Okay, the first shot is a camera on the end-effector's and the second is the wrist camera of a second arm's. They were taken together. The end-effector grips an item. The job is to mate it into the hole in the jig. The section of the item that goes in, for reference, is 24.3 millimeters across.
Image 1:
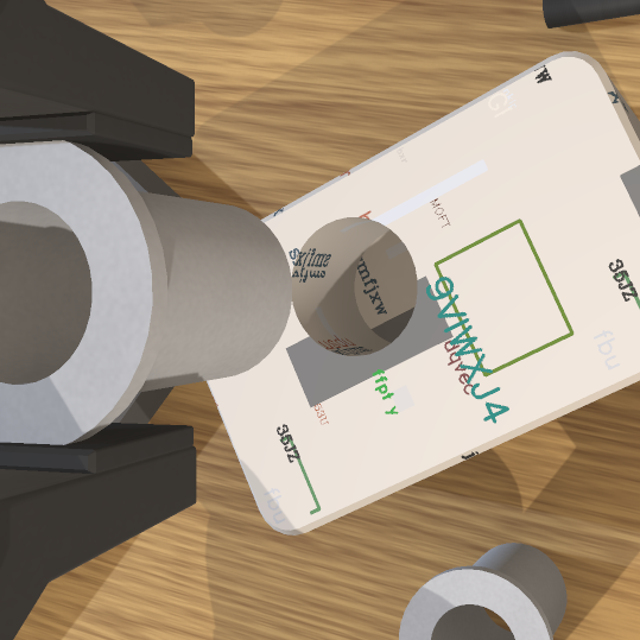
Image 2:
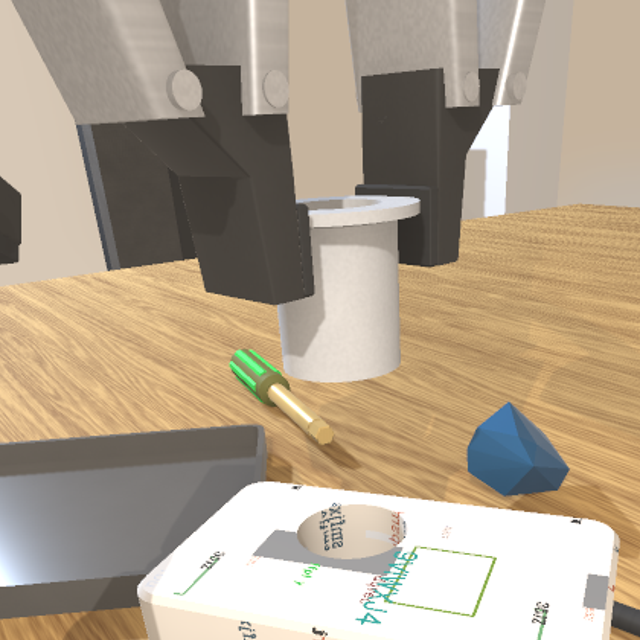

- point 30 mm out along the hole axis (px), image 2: (344, 408)
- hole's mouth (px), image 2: (352, 529)
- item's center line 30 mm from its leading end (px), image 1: (16, 292)
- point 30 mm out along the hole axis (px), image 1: (254, 286)
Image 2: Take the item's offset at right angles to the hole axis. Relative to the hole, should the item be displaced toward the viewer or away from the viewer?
Away from the viewer
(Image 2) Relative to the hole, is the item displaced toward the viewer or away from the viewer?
Toward the viewer
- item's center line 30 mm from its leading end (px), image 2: (331, 204)
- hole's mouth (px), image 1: (352, 286)
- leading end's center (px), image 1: (214, 290)
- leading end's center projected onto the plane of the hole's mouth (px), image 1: (356, 289)
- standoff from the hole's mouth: 40.0 mm
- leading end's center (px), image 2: (342, 364)
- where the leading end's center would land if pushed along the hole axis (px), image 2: (352, 531)
